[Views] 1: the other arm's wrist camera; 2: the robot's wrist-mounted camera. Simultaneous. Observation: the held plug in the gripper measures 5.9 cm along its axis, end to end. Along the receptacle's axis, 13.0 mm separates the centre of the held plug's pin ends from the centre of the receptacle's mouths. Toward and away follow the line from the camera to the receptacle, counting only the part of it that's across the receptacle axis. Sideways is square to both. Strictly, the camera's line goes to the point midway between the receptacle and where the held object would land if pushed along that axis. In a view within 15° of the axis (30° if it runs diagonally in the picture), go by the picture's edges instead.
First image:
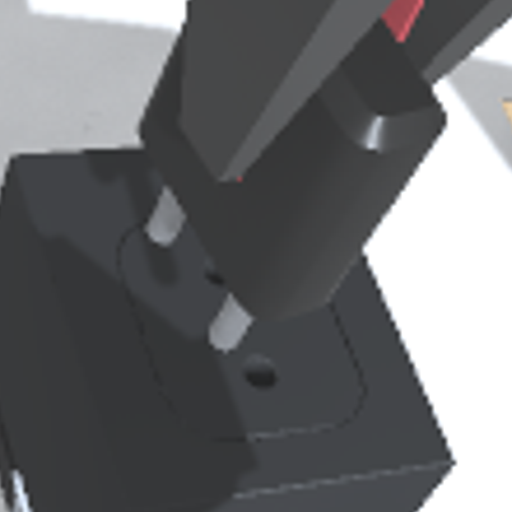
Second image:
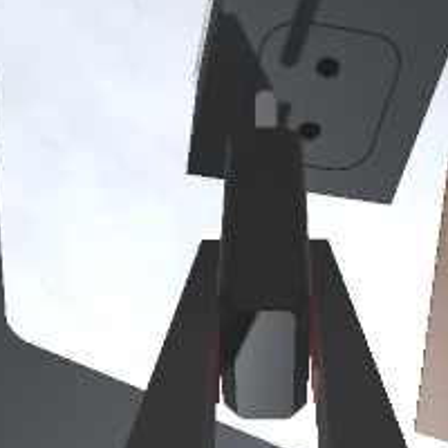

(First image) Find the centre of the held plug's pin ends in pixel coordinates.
(190, 285)
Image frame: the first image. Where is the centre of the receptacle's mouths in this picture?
(240, 321)
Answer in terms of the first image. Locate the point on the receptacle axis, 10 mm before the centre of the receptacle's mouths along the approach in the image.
(260, 282)
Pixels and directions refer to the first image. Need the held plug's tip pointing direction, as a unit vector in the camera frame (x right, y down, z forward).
[-0.31, 0.43, 0.85]
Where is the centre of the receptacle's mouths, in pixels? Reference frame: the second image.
(318, 100)
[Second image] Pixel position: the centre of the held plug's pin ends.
(266, 129)
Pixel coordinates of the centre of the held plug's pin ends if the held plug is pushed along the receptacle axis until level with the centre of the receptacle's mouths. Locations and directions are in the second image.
(265, 96)
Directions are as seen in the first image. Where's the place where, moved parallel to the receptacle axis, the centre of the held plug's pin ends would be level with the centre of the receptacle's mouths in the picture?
(167, 336)
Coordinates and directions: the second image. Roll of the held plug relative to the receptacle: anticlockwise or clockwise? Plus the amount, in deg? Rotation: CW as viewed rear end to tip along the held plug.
anticlockwise, 12°
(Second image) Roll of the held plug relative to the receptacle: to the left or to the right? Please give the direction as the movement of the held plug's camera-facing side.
left
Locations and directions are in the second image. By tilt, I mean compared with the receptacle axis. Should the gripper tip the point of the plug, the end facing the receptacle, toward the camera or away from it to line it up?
Away from it
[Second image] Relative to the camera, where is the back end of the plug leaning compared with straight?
Away from the camera
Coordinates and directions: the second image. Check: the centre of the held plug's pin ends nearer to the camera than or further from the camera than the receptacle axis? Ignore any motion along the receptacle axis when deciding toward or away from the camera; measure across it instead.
nearer
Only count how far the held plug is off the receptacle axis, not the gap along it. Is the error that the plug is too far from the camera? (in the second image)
No
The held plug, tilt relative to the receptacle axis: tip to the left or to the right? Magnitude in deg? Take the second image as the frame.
right, 1°
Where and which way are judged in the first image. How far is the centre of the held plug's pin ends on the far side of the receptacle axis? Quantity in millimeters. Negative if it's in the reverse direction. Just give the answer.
-9.0
